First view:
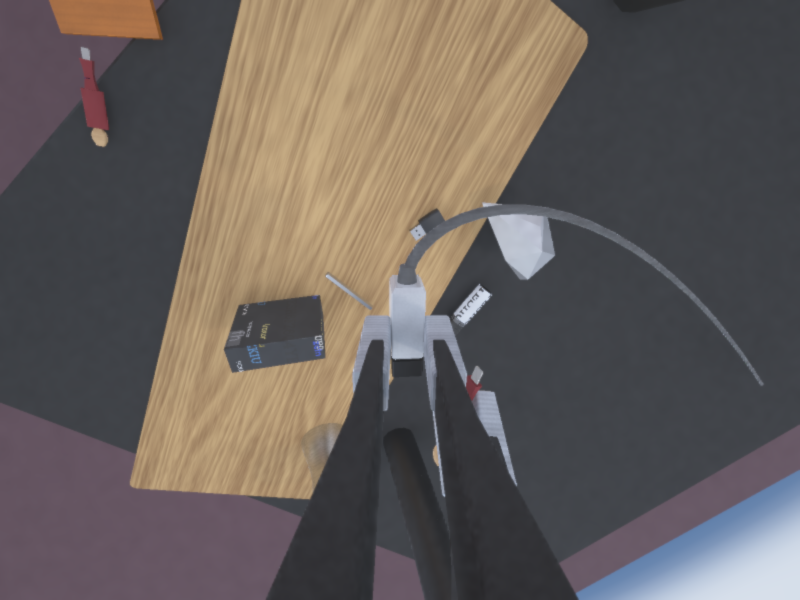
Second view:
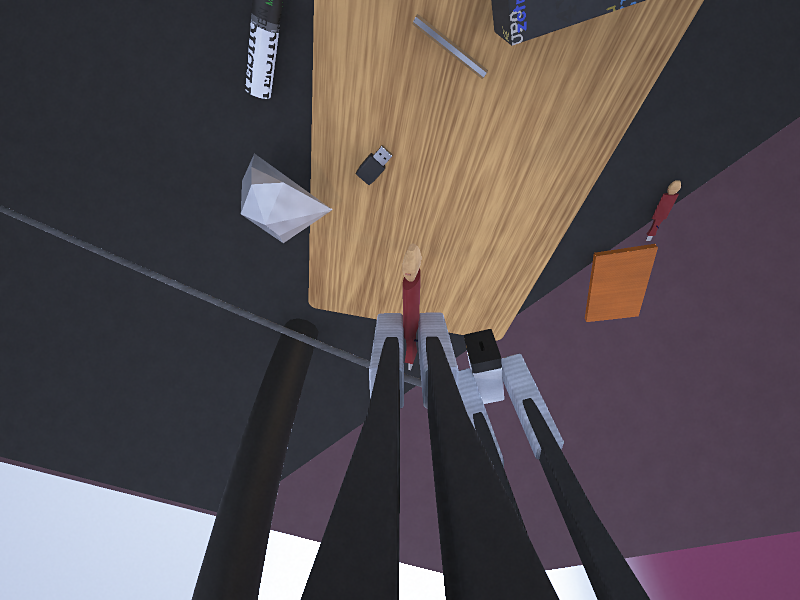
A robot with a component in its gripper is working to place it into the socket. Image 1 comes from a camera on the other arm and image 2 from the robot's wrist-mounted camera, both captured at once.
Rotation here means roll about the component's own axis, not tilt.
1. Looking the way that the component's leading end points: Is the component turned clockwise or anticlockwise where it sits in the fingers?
Clockwise
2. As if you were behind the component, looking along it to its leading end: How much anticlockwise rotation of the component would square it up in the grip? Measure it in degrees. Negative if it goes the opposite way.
17
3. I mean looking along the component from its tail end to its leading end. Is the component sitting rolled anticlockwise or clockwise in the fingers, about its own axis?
Clockwise
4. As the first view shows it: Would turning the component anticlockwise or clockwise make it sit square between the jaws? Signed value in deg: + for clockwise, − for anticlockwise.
17
